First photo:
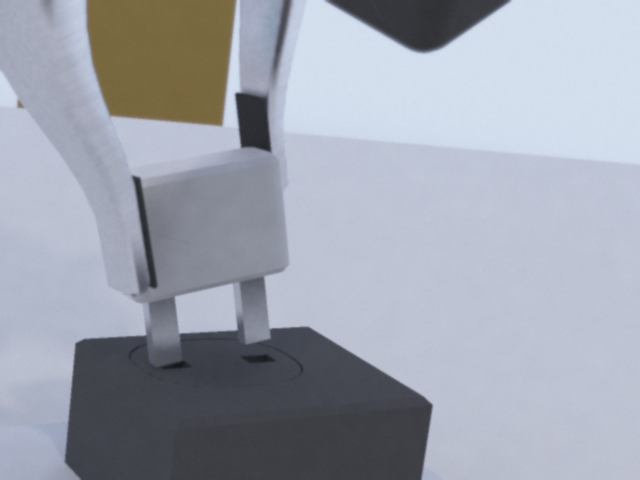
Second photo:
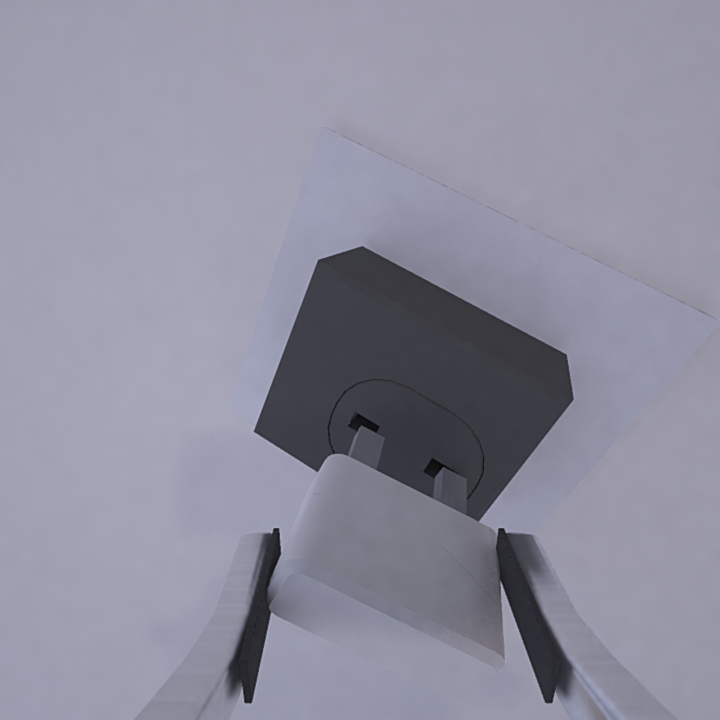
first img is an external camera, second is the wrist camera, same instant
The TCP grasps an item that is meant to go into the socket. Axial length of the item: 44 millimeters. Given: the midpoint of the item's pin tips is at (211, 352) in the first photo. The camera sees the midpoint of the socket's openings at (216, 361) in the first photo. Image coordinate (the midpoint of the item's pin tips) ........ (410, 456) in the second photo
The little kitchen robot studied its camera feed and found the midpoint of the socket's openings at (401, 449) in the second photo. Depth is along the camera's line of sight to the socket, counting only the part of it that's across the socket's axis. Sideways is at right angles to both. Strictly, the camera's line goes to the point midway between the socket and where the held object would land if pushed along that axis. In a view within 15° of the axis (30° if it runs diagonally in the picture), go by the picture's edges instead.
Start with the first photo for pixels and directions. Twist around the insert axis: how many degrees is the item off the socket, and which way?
3°, clockwise

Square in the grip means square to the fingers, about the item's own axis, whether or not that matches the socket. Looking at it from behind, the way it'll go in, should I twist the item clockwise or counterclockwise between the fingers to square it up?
counterclockwise

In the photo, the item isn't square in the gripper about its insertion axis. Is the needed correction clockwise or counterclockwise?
Counterclockwise

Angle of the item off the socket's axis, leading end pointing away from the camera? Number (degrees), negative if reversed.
1

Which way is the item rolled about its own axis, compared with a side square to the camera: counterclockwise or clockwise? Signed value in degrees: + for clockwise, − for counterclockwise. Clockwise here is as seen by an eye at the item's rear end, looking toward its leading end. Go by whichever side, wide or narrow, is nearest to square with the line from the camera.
-22

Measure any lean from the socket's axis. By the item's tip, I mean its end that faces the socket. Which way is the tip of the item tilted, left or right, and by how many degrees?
Right, 12 degrees

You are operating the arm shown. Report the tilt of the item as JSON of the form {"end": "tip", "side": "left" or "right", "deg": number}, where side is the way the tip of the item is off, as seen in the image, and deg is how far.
{"end": "tip", "side": "right", "deg": 12}

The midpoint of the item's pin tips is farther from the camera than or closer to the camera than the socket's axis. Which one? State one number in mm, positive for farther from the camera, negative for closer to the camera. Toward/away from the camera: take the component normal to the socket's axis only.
-2.6

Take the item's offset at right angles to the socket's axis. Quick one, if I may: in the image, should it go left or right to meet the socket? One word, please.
right
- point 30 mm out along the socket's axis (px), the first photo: (231, 235)
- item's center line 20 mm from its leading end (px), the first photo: (201, 267)
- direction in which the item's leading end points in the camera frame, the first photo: [0.08, 0.96, 0.25]
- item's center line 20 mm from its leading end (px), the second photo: (399, 521)
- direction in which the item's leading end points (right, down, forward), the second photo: [0.21, -0.48, 0.85]
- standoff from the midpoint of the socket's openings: 3.0 mm
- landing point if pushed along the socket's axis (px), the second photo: (413, 450)
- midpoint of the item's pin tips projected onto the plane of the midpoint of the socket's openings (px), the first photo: (209, 364)

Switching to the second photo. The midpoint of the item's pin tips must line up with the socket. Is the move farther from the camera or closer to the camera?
farther

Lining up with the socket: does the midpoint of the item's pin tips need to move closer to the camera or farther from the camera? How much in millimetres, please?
1.4 mm farther

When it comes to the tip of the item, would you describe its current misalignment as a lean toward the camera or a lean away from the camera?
Toward

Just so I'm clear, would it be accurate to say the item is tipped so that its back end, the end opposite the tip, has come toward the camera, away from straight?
No
